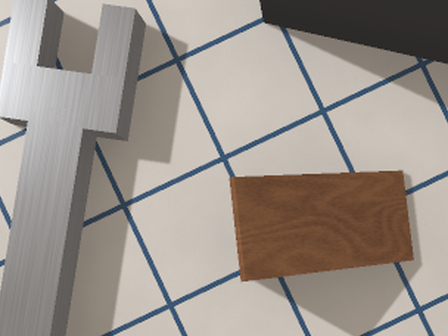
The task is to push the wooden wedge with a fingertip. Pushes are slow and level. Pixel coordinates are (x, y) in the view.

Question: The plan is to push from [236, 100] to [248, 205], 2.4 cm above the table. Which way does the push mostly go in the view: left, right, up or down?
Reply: down

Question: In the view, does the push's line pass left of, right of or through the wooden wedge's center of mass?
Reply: Left of it

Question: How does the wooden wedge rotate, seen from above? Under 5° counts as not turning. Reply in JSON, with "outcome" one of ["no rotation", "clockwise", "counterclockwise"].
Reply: {"outcome": "counterclockwise"}
